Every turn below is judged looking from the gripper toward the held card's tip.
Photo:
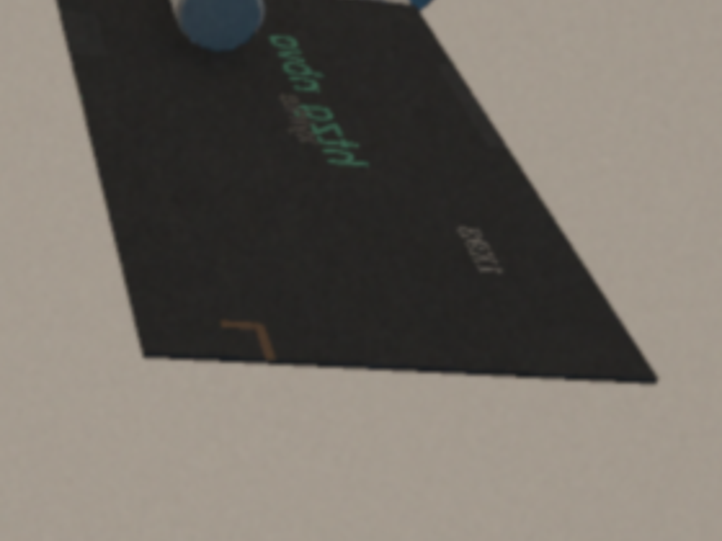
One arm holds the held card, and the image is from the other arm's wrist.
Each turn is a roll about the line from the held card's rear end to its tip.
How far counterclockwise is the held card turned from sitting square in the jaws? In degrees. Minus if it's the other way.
-32
